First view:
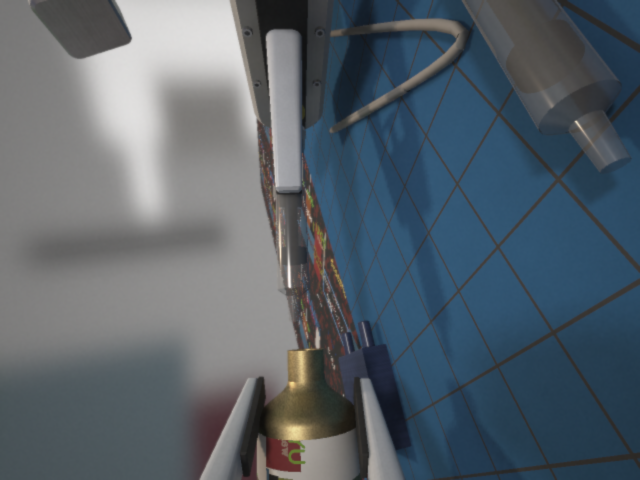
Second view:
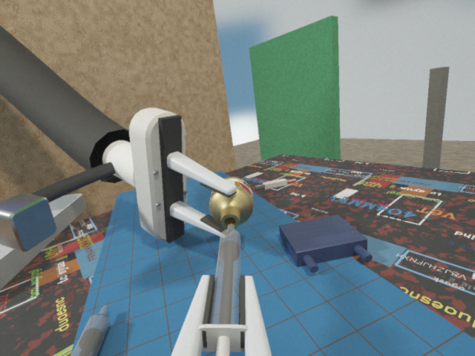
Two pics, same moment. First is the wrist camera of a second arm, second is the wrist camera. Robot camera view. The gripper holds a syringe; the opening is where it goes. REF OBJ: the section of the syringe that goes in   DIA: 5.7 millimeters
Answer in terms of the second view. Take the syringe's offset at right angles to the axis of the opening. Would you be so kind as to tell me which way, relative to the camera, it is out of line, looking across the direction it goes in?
Toward the camera
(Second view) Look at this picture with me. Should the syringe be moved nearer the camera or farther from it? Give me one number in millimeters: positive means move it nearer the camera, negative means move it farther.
-4.0 mm
